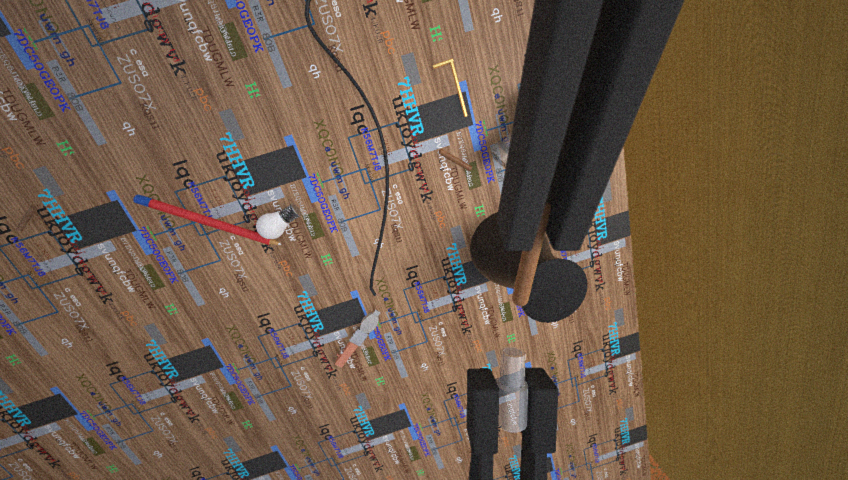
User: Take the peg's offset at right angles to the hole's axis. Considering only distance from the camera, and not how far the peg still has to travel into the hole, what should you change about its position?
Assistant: Move it farther from the camera
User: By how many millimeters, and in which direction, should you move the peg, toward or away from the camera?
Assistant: 16.0 mm away from the camera
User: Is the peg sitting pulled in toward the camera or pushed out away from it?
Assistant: Pulled in toward the camera, 16.0 mm.
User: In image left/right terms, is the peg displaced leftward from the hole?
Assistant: No
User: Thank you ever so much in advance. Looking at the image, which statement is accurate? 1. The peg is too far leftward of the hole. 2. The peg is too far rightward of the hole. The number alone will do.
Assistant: 2
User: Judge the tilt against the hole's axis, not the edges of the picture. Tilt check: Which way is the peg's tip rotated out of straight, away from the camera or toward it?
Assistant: The tip is rotated 7° away from the camera.
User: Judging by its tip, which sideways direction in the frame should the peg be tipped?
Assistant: Right
